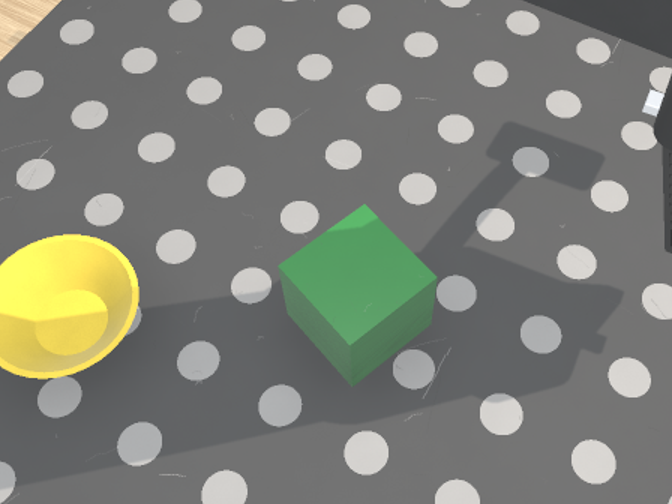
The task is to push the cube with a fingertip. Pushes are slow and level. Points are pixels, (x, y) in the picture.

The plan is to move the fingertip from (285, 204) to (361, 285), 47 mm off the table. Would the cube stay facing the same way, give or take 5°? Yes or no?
Yes
